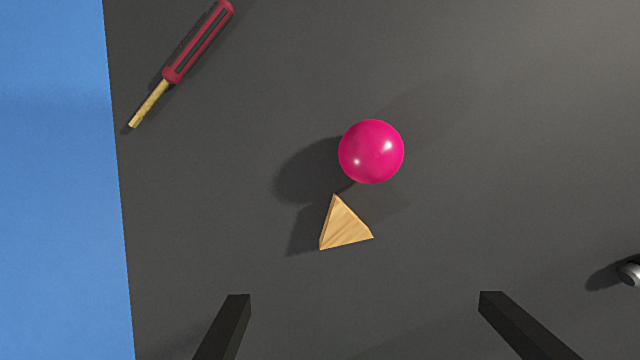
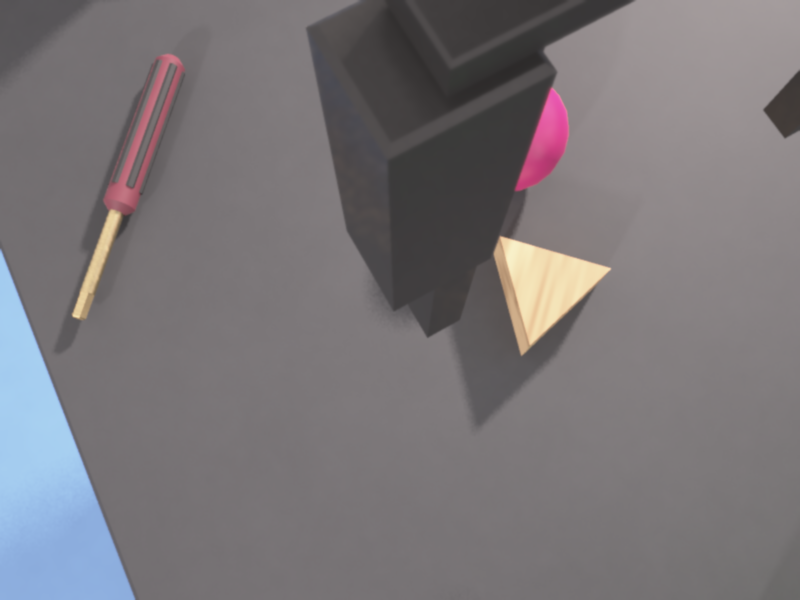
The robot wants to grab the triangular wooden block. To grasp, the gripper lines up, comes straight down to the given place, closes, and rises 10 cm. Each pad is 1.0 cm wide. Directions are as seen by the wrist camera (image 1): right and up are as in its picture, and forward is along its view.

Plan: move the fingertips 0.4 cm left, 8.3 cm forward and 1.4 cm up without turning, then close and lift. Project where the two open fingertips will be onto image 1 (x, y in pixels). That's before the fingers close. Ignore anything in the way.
(275, 232) and (405, 231)

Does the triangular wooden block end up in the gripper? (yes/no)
yes
